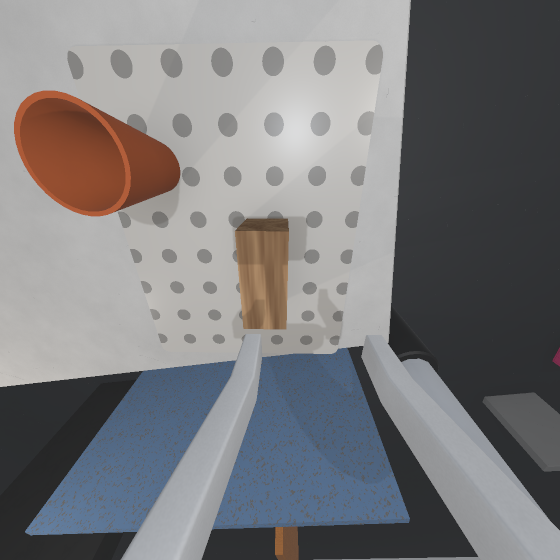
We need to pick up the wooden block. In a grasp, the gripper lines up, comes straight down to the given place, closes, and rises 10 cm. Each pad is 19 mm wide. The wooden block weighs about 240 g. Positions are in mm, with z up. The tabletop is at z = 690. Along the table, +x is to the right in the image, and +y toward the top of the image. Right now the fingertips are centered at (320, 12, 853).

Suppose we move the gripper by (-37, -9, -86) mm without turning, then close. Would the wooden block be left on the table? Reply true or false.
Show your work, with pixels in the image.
Open fingertips: (234, 291) and (296, 291)
Their height above the table: 77 mm
Way in: clear.
Between the pads: nothing. They close 9 mm short of it.
Answer: true

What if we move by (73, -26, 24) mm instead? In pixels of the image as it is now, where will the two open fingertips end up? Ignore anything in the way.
(386, 413) and (500, 414)

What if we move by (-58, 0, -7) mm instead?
(174, 336) and (269, 337)
